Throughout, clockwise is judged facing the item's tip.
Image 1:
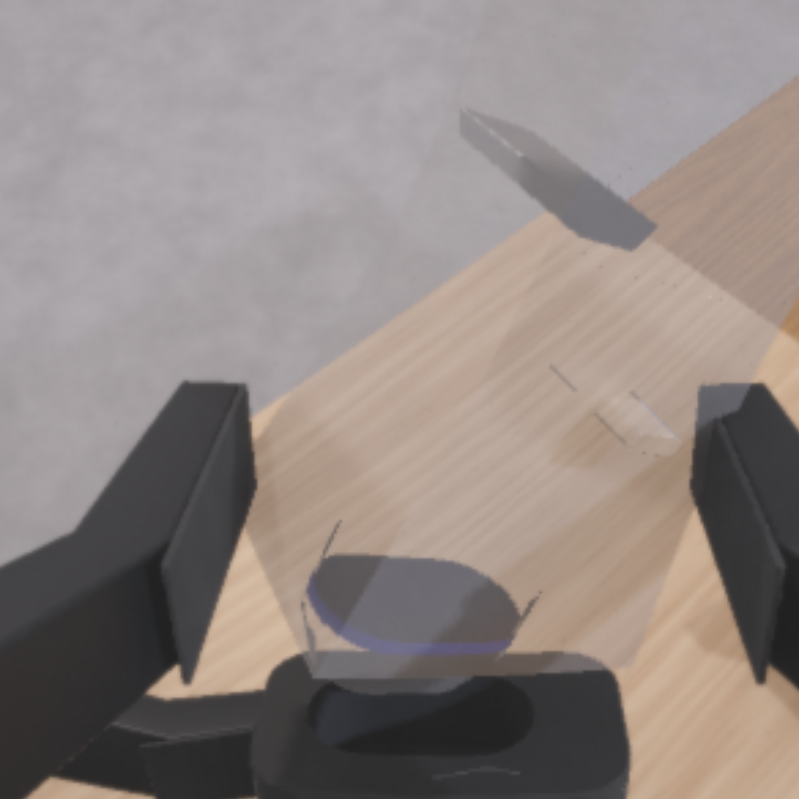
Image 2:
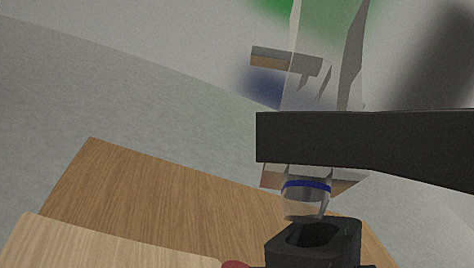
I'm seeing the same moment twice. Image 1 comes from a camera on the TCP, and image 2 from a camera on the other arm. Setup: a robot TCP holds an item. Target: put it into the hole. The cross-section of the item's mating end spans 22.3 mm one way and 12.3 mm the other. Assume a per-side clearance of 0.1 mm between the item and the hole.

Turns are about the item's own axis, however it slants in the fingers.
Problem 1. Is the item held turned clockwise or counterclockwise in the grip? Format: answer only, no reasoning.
Clockwise
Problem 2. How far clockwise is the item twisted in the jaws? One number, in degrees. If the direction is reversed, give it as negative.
29
